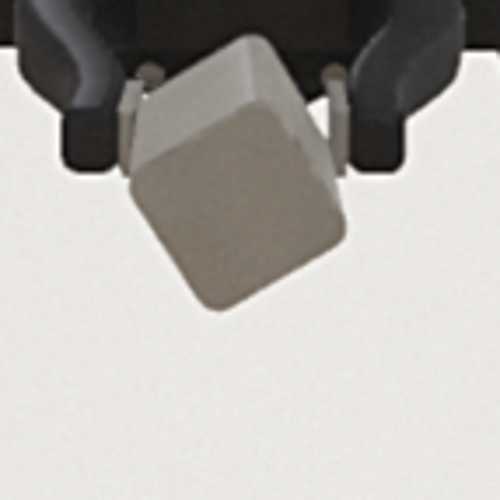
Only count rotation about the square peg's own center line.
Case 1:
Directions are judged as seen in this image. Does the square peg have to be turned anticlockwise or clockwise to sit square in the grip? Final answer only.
clockwise
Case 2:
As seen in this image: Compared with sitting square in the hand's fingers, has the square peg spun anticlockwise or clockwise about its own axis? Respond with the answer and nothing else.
anticlockwise
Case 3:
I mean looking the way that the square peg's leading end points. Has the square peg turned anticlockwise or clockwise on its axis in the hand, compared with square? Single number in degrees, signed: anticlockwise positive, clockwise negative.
-30.9
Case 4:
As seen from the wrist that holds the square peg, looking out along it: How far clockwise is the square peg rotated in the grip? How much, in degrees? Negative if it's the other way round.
30.9
